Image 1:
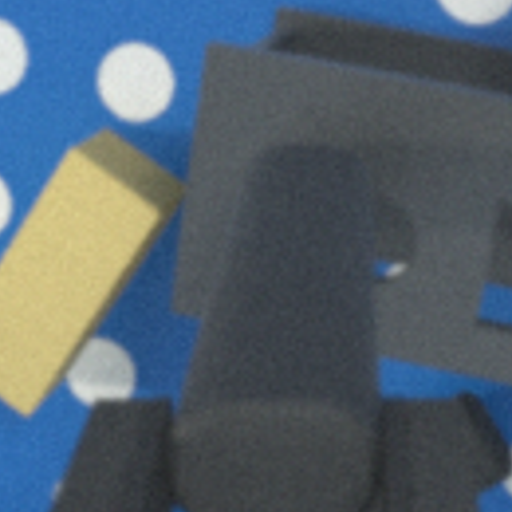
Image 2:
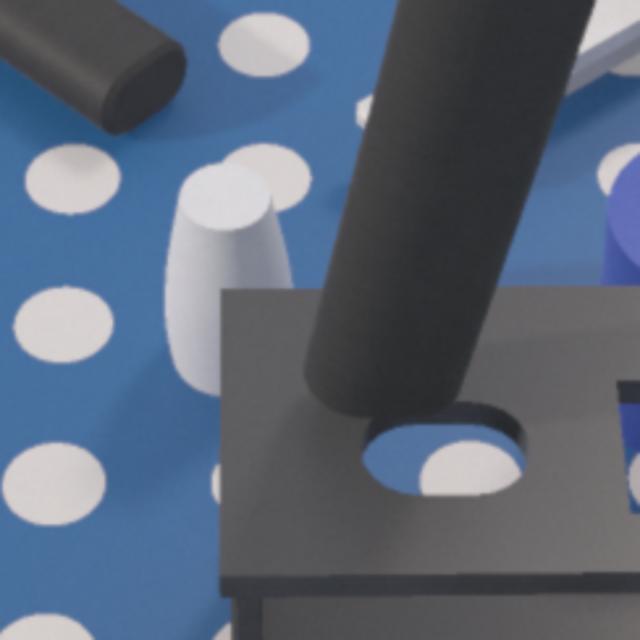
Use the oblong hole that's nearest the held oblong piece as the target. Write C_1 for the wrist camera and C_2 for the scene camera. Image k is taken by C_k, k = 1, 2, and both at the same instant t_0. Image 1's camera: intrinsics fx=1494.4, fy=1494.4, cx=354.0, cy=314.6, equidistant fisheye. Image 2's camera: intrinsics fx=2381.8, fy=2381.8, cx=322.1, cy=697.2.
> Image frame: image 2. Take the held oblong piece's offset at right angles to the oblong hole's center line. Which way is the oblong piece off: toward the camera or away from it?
Away from the camera, 8 mm.
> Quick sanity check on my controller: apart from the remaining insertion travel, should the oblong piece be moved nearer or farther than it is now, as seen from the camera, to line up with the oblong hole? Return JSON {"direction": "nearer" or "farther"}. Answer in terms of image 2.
{"direction": "nearer"}
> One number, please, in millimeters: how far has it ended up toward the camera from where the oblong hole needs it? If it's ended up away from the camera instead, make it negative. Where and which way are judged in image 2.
-8 mm
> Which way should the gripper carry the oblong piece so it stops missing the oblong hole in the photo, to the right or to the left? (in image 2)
It should carry it to the right.
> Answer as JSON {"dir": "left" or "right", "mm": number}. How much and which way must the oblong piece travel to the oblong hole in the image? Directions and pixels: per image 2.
{"dir": "right", "mm": 9}
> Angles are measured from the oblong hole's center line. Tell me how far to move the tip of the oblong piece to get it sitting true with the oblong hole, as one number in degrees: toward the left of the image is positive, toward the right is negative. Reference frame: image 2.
-10°
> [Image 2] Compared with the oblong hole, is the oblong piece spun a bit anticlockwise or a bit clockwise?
anticlockwise
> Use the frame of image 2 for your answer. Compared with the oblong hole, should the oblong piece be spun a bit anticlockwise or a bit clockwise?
clockwise
